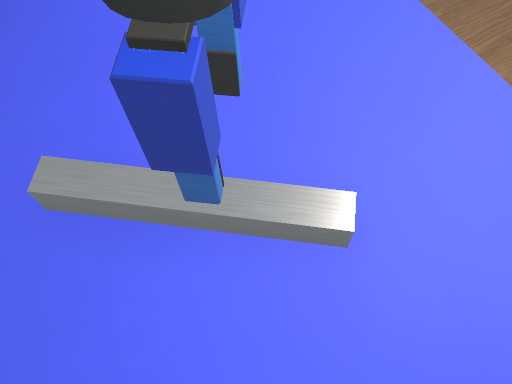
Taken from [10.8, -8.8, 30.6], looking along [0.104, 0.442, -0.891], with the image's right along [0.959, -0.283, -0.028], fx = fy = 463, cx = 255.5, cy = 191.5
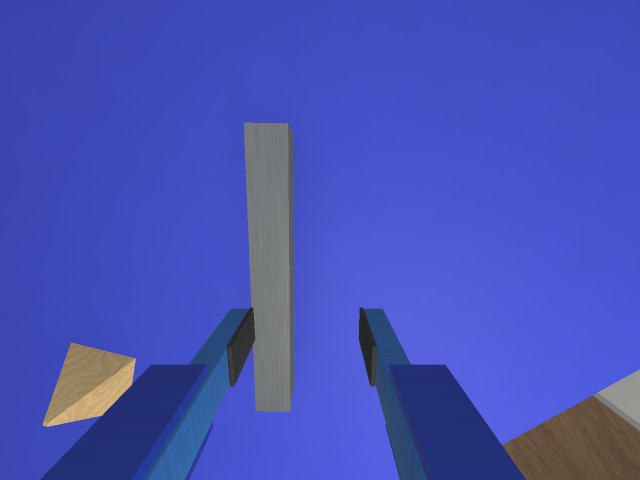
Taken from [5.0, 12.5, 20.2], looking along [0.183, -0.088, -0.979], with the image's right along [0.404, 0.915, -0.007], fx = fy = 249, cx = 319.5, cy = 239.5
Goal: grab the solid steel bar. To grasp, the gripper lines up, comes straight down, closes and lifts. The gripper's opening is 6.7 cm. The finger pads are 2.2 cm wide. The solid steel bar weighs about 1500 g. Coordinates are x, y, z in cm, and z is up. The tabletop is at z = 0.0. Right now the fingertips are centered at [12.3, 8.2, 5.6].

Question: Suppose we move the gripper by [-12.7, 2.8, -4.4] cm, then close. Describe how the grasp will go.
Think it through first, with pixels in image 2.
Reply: Open fingertips: [226, 127] and [320, 127]
Their height above the table: 1.2 cm
Way in: clear.
The fingers overlap it by 1.8 cm from their tips.
Width at the pads: 2.8 cm
Once gripped, the pads press on it head-on.
Weight: about 1500 g
Center of mass: [273, 277], 10.8 cm horizontally from the middle of where it's gripped
That's more twist than the pads can resist.
Answer: It swings in the fingers, since they grip too far from its center of mass.
